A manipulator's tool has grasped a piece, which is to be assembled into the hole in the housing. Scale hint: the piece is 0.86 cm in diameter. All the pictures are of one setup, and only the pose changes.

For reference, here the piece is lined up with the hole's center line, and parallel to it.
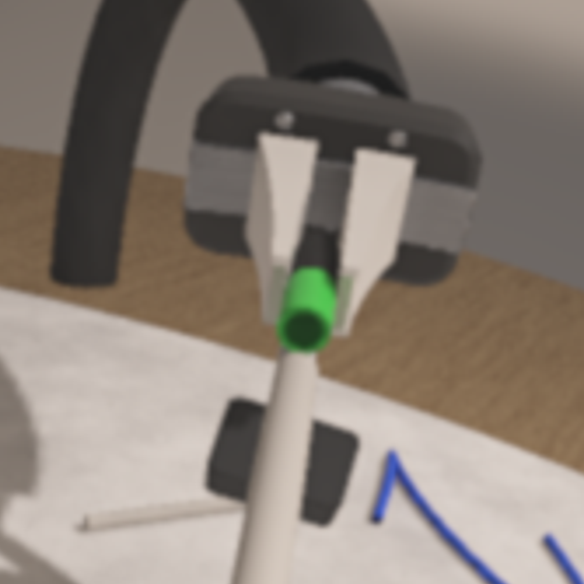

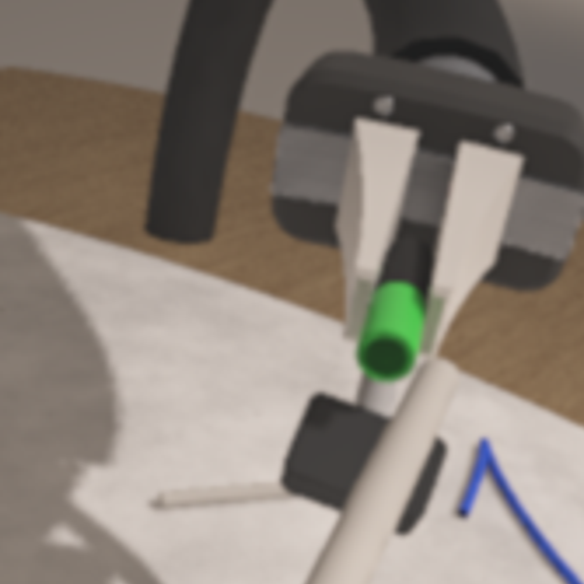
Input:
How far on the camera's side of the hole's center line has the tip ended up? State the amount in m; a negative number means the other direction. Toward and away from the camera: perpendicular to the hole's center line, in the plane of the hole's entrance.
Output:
-0.001
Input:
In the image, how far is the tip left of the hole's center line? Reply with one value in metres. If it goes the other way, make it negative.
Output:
-0.011
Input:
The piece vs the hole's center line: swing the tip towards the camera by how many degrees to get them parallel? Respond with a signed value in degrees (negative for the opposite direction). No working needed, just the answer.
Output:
+1
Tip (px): (438, 377)
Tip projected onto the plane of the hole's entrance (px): (438, 374)

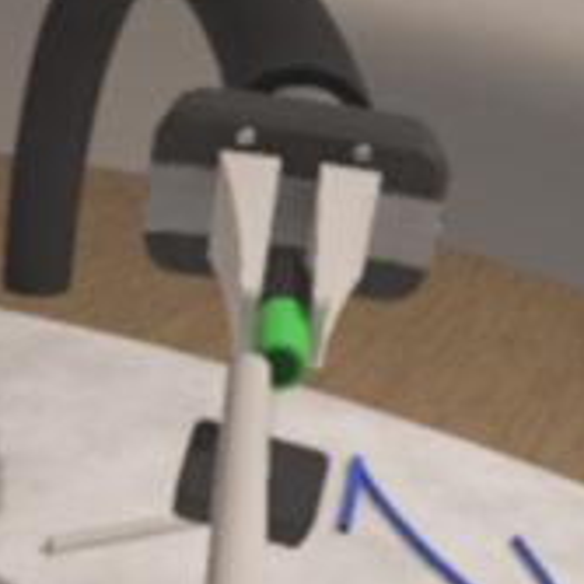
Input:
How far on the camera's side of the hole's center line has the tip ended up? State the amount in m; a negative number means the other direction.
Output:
+0.003
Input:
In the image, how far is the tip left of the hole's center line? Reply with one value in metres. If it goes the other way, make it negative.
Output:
+0.006
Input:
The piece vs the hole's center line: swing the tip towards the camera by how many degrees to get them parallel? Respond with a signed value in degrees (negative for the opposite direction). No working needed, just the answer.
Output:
+1
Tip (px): (248, 372)
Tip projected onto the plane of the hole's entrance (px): (251, 353)

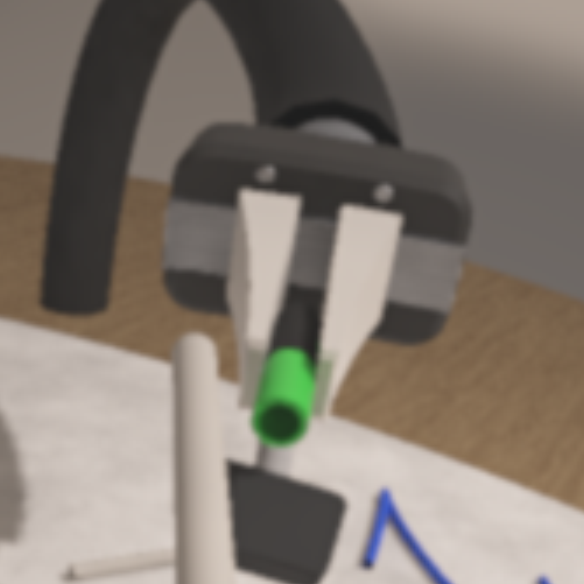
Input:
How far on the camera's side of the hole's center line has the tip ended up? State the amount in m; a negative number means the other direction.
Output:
+0.011
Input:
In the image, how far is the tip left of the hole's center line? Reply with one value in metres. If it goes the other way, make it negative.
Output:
+0.021
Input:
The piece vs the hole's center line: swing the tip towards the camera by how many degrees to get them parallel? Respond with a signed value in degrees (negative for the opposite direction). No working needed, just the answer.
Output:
0
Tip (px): (193, 352)
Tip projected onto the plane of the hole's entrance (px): (194, 350)

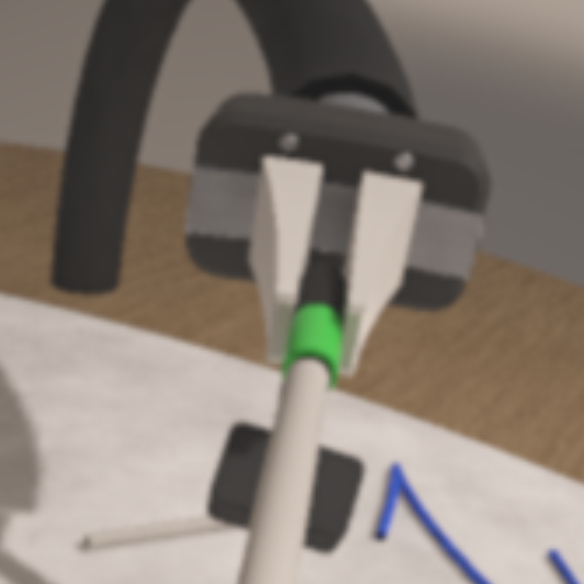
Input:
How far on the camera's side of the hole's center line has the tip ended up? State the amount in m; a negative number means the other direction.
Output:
+0.004
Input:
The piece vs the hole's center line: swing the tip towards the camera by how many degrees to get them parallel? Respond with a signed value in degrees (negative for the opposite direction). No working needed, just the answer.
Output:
+1
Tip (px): (307, 378)
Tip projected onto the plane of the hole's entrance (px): (310, 357)
